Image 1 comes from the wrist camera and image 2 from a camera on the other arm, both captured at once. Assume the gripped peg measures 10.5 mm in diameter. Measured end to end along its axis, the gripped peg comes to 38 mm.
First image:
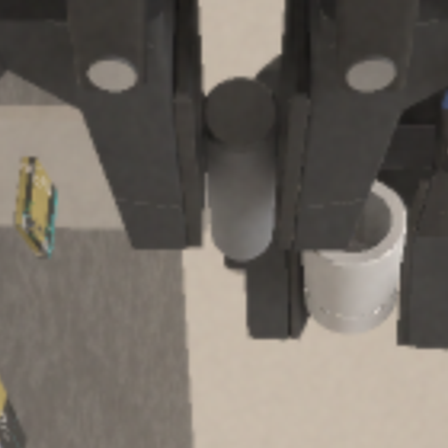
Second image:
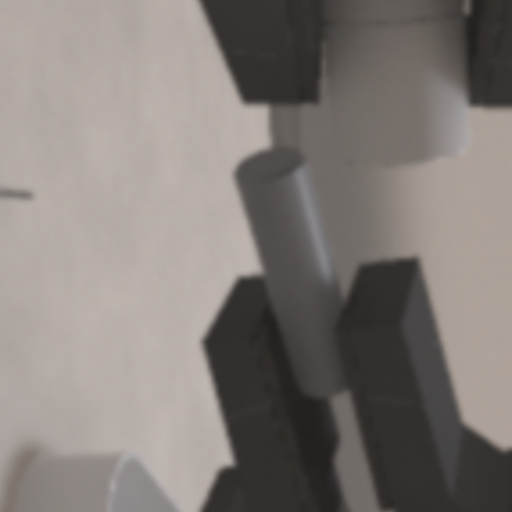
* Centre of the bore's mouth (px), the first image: x=353, y=220
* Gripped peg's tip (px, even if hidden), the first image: x=241, y=232
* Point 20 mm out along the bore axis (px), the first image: x=357, y=139
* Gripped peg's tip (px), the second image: x=268, y=161
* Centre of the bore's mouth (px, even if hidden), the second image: x=402, y=151
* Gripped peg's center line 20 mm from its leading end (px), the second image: x=303, y=283
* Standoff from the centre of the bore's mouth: 1.1 mm
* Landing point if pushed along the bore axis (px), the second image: x=267, y=153
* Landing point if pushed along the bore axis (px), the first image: x=242, y=236
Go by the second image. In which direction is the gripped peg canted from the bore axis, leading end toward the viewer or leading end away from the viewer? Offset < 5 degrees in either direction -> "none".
Toward
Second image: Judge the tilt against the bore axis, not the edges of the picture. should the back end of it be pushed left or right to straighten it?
left
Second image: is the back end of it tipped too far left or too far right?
right
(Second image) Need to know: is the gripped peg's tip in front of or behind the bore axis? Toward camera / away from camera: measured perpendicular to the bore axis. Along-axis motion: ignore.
Behind
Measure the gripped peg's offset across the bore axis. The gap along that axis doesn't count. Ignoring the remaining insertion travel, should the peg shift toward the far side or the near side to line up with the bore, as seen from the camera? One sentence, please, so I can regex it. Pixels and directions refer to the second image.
It should shift toward the near side.
